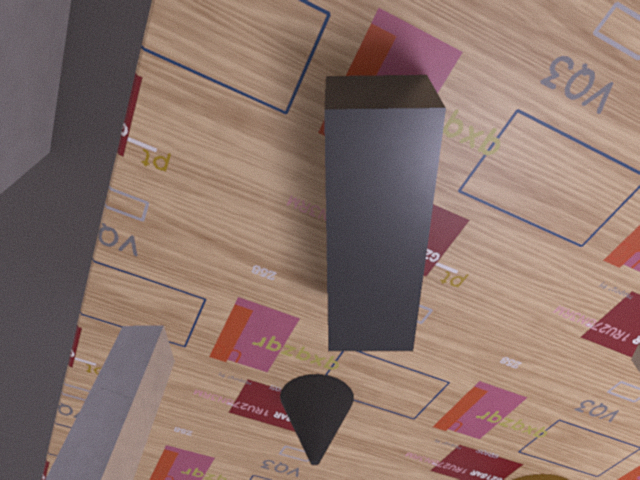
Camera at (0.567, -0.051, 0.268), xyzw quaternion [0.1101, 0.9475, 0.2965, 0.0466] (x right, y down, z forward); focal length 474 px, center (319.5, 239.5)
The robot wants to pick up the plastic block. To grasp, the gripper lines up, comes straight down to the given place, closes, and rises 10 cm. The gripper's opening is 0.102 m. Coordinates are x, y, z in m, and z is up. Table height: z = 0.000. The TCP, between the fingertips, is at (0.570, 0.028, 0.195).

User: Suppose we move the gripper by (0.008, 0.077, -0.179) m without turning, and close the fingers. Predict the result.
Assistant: It's held firmly, and lifts cleanly.
